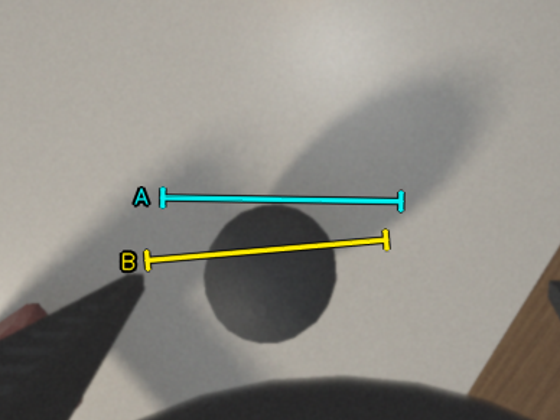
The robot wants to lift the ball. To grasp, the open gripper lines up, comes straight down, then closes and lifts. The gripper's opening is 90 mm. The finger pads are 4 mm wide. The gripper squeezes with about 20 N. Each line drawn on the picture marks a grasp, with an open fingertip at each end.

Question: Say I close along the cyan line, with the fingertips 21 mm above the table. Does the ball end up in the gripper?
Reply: No
